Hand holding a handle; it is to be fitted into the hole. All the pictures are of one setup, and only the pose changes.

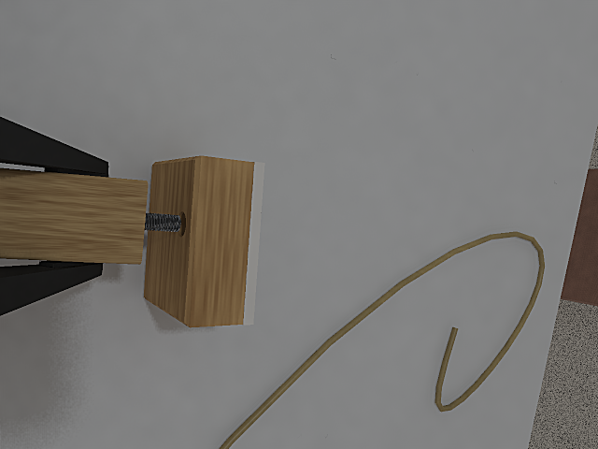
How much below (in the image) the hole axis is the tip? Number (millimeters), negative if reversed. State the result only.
-0.2

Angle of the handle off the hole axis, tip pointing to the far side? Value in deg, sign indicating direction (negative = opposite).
+4

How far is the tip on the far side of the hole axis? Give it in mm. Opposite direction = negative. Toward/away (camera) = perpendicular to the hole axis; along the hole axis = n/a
+2.7

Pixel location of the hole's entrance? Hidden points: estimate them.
(181, 224)

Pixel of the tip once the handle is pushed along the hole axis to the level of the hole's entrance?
(178, 223)

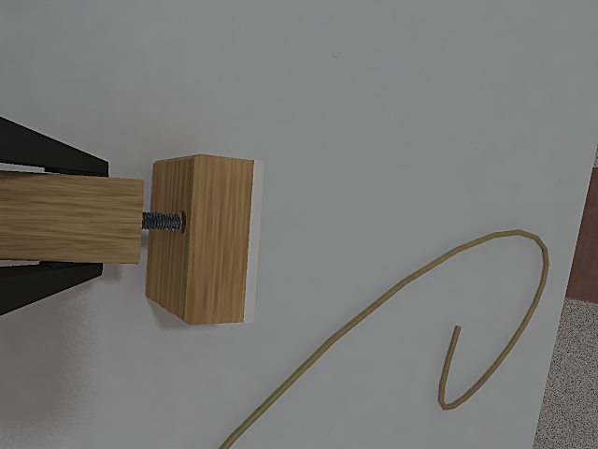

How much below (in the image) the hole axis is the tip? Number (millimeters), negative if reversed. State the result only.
0.0

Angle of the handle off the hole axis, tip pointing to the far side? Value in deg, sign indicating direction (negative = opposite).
0

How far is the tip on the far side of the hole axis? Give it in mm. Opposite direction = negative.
0.0

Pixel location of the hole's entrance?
(181, 222)

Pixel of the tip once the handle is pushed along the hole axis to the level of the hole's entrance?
(181, 222)

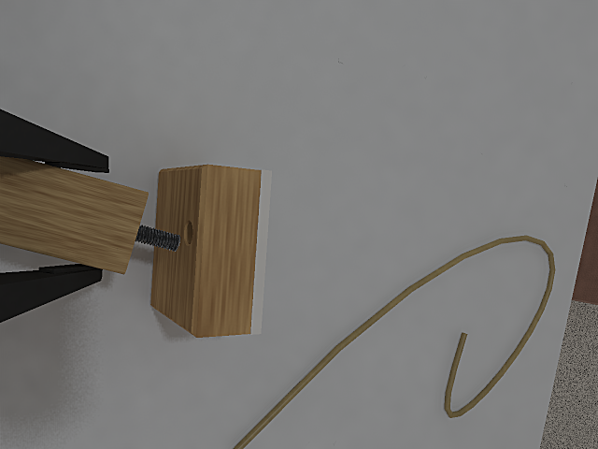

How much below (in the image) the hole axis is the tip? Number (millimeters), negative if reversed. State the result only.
+3.6

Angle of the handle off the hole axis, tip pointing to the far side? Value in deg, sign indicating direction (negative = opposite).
-4

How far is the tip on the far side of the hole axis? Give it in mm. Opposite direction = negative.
+1.9

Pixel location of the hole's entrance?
(188, 233)

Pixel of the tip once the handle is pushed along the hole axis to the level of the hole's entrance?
(186, 243)

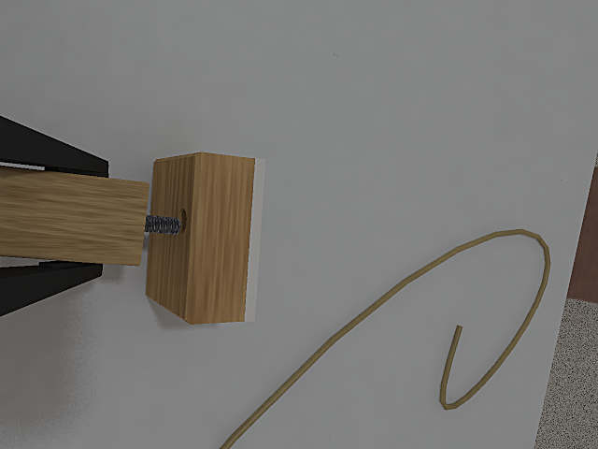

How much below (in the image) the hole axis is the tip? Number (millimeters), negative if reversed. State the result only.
+1.9

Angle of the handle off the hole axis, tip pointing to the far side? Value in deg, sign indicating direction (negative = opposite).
+5

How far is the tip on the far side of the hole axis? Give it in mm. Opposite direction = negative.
+3.5

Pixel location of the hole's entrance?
(182, 220)

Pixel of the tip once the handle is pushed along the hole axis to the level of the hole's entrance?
(178, 226)

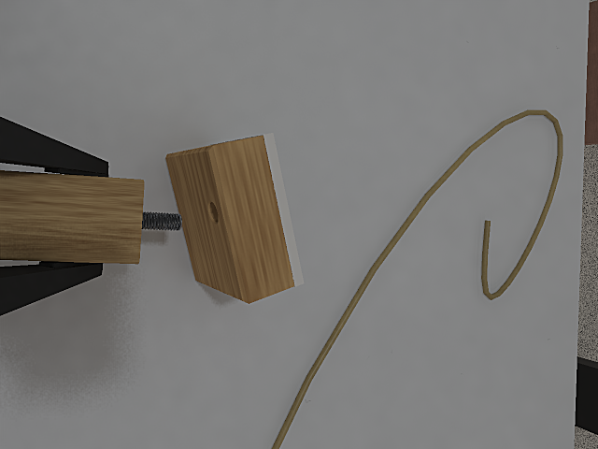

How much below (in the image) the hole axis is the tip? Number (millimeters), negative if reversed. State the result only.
+0.2

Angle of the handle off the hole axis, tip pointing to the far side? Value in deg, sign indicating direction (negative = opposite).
+3

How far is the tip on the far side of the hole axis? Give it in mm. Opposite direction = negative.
-1.5

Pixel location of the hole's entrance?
(212, 212)

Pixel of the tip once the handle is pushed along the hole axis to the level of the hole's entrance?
(214, 212)

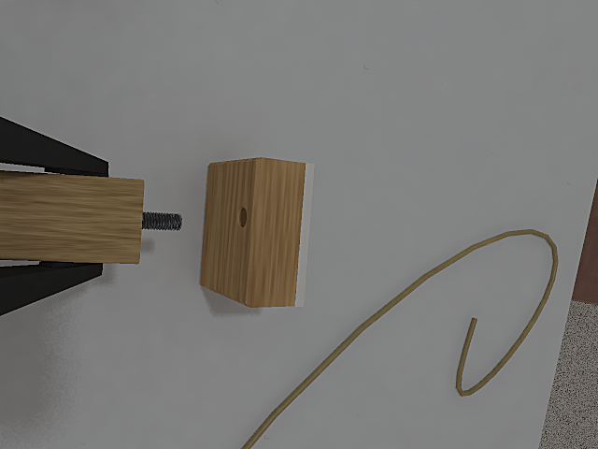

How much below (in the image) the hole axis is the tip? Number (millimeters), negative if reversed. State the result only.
+3.1

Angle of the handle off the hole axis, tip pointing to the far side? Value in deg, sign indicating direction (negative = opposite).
0

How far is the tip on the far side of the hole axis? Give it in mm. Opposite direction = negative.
-10.7

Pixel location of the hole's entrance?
(241, 217)

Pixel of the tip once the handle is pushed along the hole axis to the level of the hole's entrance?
(253, 226)

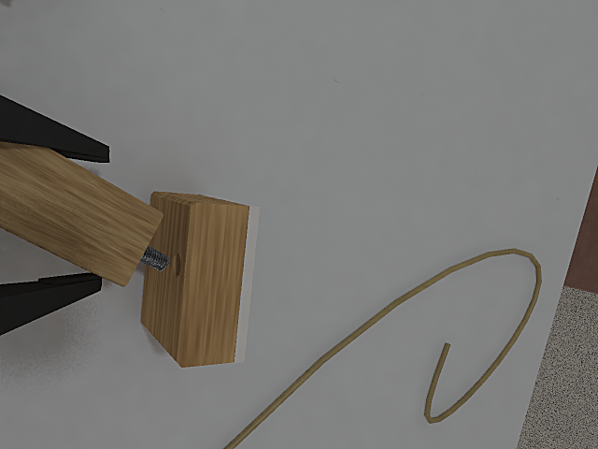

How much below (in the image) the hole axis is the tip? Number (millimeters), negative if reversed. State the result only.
-0.6

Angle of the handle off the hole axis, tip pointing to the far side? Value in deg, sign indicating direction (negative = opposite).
+18

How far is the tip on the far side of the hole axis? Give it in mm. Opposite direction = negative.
+2.6

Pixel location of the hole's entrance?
(176, 265)

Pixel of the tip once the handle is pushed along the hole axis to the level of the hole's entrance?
(174, 263)

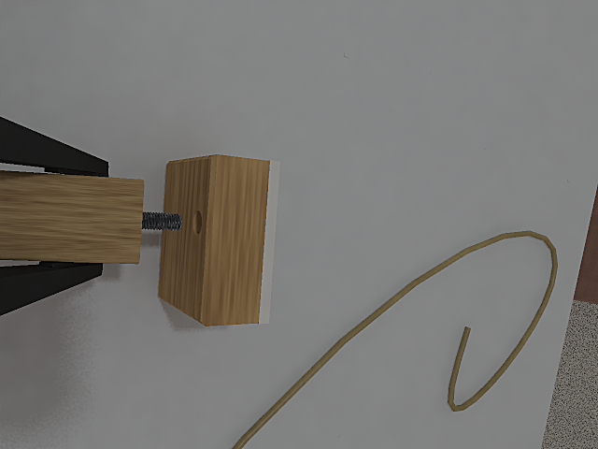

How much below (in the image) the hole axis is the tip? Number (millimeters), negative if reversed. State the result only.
+0.1

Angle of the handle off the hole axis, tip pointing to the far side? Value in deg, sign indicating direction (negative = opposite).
0

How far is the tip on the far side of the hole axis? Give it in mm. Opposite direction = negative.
+3.6

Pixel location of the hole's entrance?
(197, 223)

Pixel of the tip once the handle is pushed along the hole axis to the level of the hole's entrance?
(193, 223)
